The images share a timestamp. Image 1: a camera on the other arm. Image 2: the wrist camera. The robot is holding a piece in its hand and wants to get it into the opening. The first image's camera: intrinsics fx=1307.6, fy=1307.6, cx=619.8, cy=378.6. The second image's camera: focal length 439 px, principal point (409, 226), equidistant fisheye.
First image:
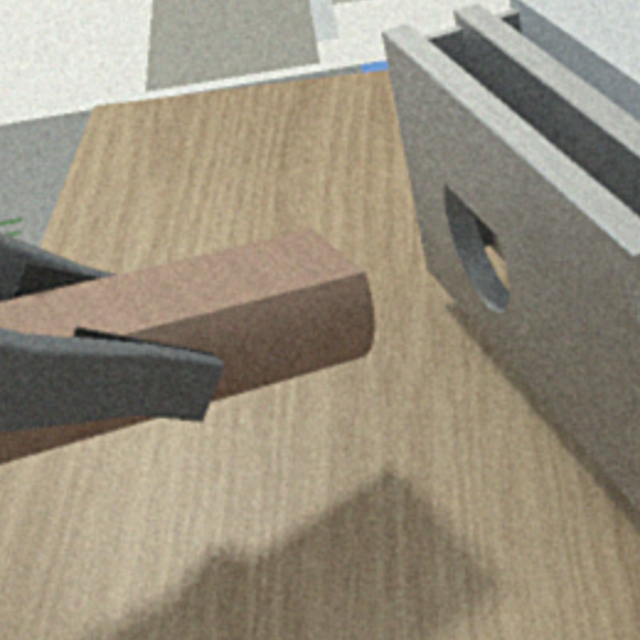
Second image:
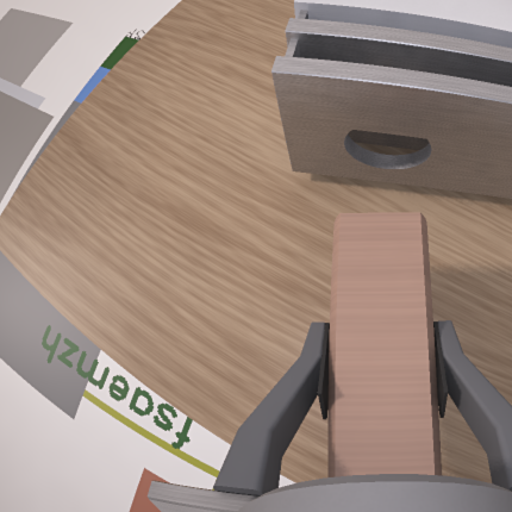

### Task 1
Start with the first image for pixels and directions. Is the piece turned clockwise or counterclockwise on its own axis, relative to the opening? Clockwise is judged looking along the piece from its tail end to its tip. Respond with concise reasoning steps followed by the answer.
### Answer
Across its tip, its midline runs from (336, 235) to (346, 338)
Matched to the opening, that would run from (338, 236) to (344, 336)
So it's rolled about 5° counterclockwise
Final answer: Counterclockwise
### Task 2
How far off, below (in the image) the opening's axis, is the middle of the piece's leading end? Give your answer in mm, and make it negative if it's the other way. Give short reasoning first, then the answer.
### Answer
Tip at (341, 287), opening at (476, 244)
Gap along the axis ≈ 36.8 mm
Pushed straight in, it lands at (476, 239)
Its miss has a component of 5.0 px toward the top of the picture
Scale that way ≈ 3.93 px/mm
Offset = 5.0 / 3.93 = 1.3 mm
Final answer: -1.3
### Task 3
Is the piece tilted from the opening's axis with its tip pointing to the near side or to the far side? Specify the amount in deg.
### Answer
Far side, 10 deg
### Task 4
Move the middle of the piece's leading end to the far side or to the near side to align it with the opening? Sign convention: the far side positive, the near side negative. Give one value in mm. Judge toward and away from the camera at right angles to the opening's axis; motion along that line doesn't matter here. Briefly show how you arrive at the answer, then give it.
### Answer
The first image: tip at (341, 287), opening at (476, 244)
The second image: tip at (380, 226), opening at (387, 147)
Let g be the gap along the axis, d the offset away from the first image's camera, and s the offset downward in the first image
s ≈ -1.3 mm
In the first image it looks 34.6 mm out along the axis: 0.96 g + 0.3 d = 34.6
In the second image it looks 0.7 mm across the axis (right is positive): -0.84 d + 0.54 s = 0.7
Solving: g = 36.6 mm, d = -1.7 mm
Final answer: 1.7
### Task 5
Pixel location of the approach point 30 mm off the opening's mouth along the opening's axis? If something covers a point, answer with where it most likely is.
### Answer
(367, 283)
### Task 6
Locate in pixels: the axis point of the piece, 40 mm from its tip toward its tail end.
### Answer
(181, 329)
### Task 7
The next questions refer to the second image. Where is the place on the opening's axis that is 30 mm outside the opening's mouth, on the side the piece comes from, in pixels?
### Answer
(380, 212)
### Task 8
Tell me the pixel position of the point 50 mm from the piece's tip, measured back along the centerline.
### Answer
(382, 354)
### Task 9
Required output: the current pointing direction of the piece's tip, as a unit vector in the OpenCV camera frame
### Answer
[-0.04, -0.86, 0.50]
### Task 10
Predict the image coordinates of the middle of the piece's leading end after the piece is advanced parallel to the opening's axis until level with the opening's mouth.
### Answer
(389, 145)
